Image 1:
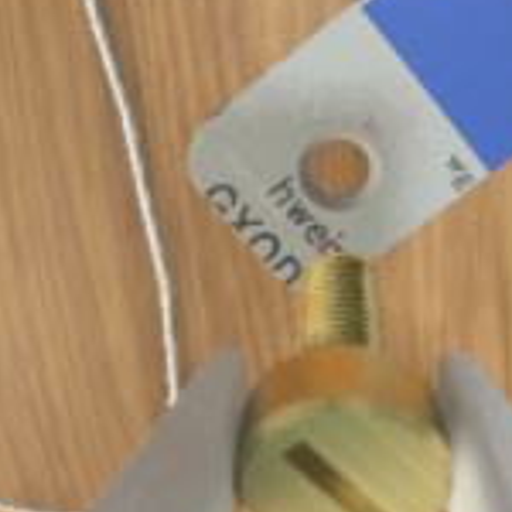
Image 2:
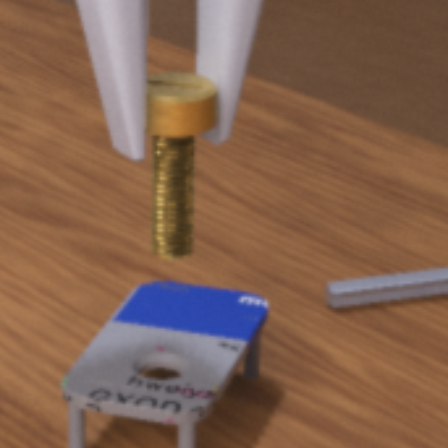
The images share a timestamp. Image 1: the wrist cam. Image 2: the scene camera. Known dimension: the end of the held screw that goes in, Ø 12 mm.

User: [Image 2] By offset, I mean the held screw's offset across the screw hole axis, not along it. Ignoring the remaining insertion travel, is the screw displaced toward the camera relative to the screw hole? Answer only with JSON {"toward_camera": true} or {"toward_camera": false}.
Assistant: {"toward_camera": true}

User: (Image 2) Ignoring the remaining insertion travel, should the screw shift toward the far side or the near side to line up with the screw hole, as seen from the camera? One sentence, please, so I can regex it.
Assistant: It should shift toward the far side.

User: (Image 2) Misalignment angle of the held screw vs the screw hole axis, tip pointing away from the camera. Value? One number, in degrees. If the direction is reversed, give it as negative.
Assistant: 0.0

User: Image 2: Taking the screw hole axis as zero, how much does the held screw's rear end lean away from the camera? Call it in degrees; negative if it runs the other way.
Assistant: 0.0
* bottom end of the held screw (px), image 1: (338, 284)
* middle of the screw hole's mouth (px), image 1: (339, 172)
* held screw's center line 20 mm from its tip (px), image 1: (340, 349)
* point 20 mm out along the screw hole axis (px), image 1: (340, 206)
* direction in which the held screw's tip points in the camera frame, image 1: [-0.01, -0.30, 0.95]
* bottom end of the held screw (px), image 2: (172, 252)
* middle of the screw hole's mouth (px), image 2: (160, 366)
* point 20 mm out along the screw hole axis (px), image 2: (161, 304)
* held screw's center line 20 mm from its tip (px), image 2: (173, 185)
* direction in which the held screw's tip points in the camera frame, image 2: [0.03, 0.89, 0.46]
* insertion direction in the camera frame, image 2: [0.03, 0.89, 0.46]
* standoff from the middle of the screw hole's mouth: 38.8 mm
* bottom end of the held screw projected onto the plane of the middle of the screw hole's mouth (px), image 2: (170, 374)
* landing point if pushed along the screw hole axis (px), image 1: (337, 200)

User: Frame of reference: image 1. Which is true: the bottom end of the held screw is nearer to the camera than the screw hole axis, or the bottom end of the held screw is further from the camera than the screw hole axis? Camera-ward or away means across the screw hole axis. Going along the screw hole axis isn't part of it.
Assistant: further
